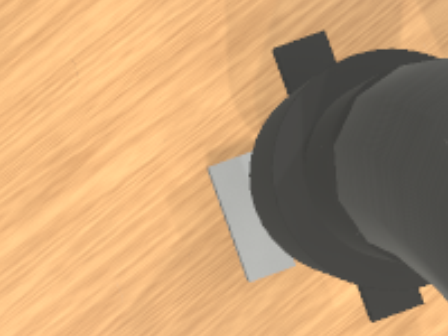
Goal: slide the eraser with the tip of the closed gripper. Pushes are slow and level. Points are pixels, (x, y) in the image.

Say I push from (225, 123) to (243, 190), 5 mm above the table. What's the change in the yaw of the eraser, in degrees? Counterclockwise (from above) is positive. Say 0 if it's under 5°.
0
